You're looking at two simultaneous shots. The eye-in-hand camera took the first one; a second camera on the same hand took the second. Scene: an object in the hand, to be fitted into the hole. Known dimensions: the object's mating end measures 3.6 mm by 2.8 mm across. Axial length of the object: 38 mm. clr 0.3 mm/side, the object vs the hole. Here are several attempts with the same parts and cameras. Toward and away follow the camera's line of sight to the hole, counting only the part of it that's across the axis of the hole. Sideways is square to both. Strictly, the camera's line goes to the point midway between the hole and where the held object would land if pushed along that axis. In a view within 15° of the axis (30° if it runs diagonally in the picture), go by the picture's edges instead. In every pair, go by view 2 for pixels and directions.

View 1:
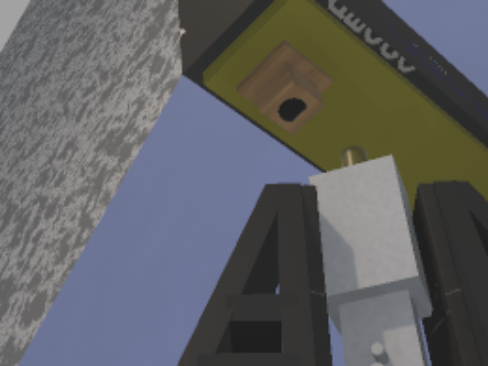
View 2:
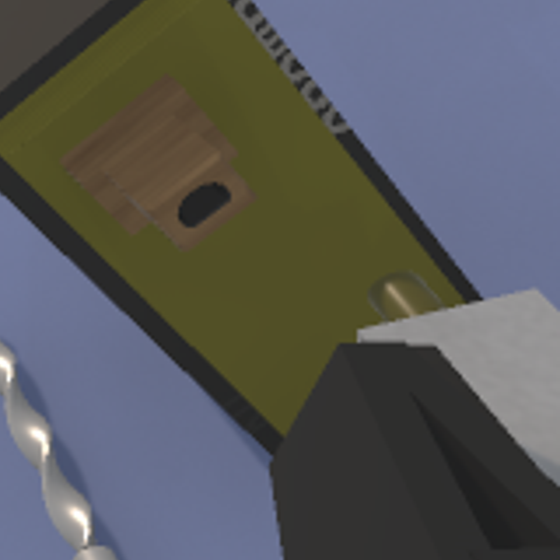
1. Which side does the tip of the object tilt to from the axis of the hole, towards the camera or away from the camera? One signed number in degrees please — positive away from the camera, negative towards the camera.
+2

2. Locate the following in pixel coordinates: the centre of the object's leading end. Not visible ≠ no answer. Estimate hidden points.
(393, 288)

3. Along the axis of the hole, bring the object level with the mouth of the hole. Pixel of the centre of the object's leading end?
(277, 195)

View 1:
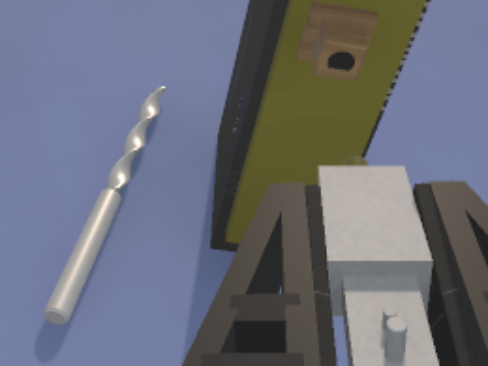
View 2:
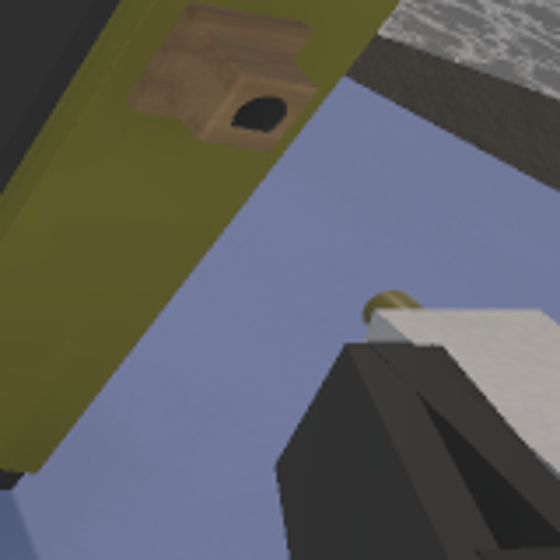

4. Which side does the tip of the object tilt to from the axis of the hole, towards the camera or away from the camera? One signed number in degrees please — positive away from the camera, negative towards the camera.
+9

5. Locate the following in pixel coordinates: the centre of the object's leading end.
(386, 310)

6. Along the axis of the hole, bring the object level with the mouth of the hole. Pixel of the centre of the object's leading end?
(249, 143)

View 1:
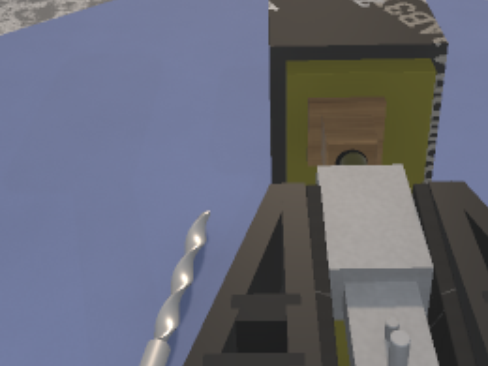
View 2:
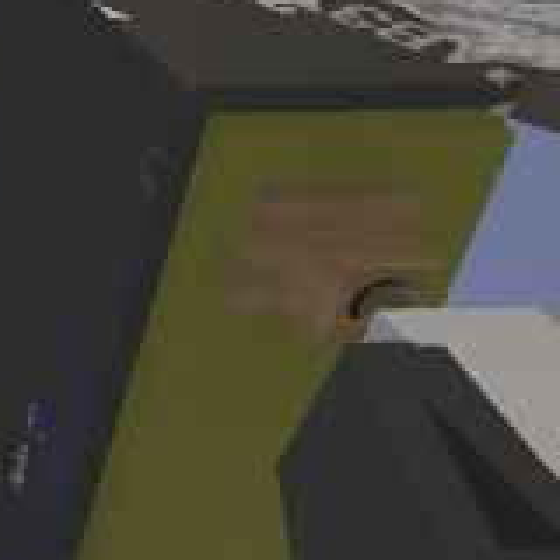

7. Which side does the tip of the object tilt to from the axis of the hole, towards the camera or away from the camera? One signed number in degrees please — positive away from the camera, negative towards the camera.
0

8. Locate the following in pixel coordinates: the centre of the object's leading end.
(384, 303)

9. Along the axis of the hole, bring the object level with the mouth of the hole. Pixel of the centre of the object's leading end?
(383, 302)
